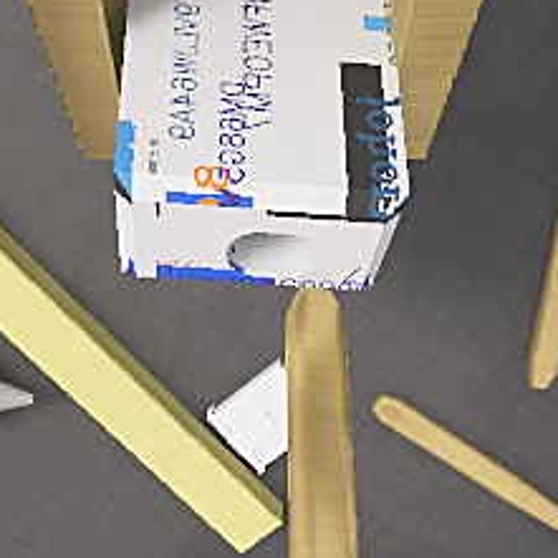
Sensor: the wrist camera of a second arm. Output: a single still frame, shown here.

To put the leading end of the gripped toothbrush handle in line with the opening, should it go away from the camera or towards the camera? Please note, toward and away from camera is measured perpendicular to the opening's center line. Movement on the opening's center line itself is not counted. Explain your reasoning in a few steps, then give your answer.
Leading end at [314, 294], opening at [272, 256]
Gap along the axis ≈ 1.1 mm
Pushed straight in, it lands at [314, 287]
Its miss has a component of 32.4 px away from the camera
Scale that way ≈ 4.68 px/mm
Offset = 32.4 / 4.68 = 6.9 mm
So: Towards
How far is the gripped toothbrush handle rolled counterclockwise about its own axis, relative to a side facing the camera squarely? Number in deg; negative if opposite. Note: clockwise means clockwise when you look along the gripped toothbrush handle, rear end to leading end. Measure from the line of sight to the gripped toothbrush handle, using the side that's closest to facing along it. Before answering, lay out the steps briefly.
Across its leading end, its midline runs from [297, 291] to [331, 296]
Square to the camera, that would run from [296, 295] to [332, 293]
So it's rolled about 19° clockwise
So: -19
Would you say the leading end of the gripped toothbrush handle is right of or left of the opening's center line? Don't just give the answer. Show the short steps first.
Leading end at [314, 294], opening at [272, 256]
Gap along the axis ≈ 1.1 mm
Pushed straight in, it lands at [314, 287]
Its miss has a component of 41.4 px right
Scale that way ≈ 7.78 px/mm
Offset = 41.4 / 7.78 = 5.3 mm
So: Right
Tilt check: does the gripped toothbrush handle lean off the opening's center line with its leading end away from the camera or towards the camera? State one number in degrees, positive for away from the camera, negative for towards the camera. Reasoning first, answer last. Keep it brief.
If it were straight, the gripped toothbrush handle would be seen about 55° from end-on
It's seen about 55° from end-on
Its rear end leans 55 - 55 = 0°
So: 0
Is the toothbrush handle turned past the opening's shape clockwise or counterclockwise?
clockwise
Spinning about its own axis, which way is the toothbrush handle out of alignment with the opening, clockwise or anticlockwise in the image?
It's out clockwise.
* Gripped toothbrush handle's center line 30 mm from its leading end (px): [322, 509]
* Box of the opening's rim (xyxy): [225, 232, 318, 277]
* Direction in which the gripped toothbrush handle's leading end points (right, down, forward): [0.00, -0.92, 0.40]
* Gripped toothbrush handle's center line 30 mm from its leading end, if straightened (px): [322, 509]
